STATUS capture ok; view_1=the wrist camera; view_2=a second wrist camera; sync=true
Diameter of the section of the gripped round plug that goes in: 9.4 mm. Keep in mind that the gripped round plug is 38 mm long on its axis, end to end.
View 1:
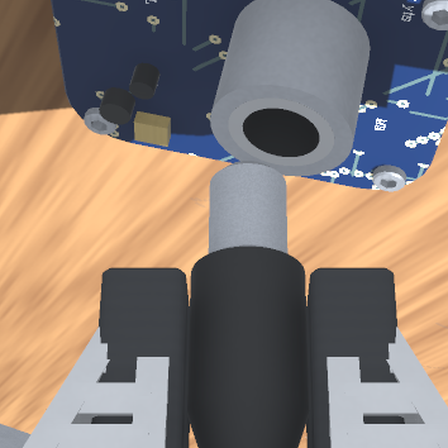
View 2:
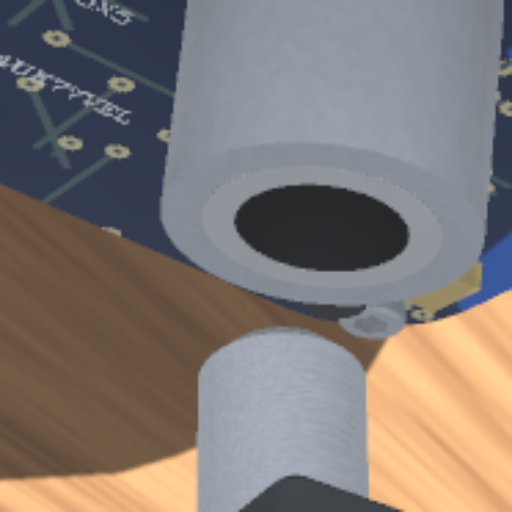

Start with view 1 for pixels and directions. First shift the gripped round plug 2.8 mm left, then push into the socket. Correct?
No. That move goes the wrong way. Tilt the gripped round plug's rear end 11° left, pivoting on its tip. Shift the gripped round plug 2.8 mm right. Then push it straight in.
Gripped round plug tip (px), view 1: (248, 176)
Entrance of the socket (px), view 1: (281, 133)
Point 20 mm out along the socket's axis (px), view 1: (250, 268)
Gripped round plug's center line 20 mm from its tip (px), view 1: (248, 321)
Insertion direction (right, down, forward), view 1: [0.19, -0.87, 0.44]
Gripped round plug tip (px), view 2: (281, 361)
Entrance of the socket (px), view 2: (321, 229)
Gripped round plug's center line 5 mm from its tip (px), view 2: (282, 436)
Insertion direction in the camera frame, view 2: [0.11, -0.95, 0.30]
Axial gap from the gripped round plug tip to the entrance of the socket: 7.2 mm
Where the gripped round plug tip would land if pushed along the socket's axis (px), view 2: (294, 247)
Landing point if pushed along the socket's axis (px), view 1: (259, 129)

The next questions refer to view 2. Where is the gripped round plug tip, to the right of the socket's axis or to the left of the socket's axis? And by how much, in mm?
1.4 mm left

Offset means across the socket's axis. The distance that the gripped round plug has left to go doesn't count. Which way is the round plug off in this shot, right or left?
It's off to the left.
